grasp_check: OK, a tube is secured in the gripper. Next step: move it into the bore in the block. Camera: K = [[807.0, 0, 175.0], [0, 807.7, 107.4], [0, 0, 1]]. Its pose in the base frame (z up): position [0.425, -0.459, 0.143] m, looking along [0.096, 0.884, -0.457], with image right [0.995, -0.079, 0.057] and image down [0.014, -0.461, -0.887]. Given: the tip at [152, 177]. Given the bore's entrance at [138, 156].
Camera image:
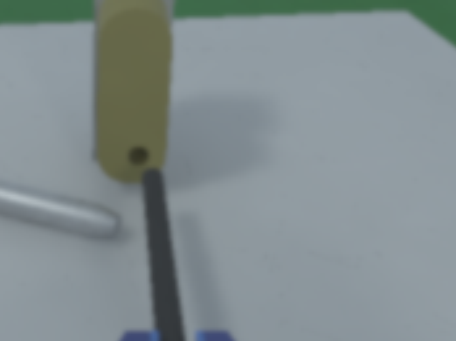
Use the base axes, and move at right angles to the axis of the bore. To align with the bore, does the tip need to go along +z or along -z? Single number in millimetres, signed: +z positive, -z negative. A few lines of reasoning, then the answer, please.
Move right ≈ -3.6 mm, along [0.99, 0.00, 0.11]
Move to the far side ≈ 1.6 mm, along [0.11, 0.00, -0.99]
z: -3.6 × 0.11 + 1.6 × -0.99 = -2.0 mm
Final answer: -2.0

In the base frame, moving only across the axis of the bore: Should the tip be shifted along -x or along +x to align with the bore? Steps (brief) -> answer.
Move right ≈ -3.6 mm, along [0.99, 0.00, 0.11]
Move to the far side ≈ 1.6 mm, along [0.11, 0.00, -0.99]
x: -3.6 × 0.99 + 1.6 × 0.11 = -3.4 mm
Final answer: -x

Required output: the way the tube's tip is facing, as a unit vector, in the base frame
[0.01, 1.00, -0.09]

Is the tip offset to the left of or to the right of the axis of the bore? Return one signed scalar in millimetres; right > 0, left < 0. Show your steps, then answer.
Tip at [152, 177], bore at [138, 156]
Gap along the axis ≈ 15.4 mm
Pushed straight in, it lands at [149, 150]
Its miss has a component of 11.7 px right
Scale that way ≈ 3.23 px/mm
Offset = 11.7 / 3.23 = 3.6 mm
Final answer: 3.6

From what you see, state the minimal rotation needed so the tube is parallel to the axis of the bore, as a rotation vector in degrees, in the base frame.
[5, 0, 0]

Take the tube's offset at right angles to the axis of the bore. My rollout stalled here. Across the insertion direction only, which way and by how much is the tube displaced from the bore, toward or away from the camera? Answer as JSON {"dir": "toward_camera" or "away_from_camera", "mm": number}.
{"dir": "toward_camera", "mm": 1.6}

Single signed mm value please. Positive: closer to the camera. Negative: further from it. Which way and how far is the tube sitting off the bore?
1.6

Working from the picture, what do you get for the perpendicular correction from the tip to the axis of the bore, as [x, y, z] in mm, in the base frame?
[-3.4, 0.0, -2.0]

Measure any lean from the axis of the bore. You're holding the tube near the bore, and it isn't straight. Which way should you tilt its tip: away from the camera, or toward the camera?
toward
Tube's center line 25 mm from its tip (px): [157, 220]
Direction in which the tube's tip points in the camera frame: [-0.08, -0.37, 0.92]
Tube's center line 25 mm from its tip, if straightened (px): [157, 228]
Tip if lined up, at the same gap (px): [140, 183]
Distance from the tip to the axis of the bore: 3.9 mm
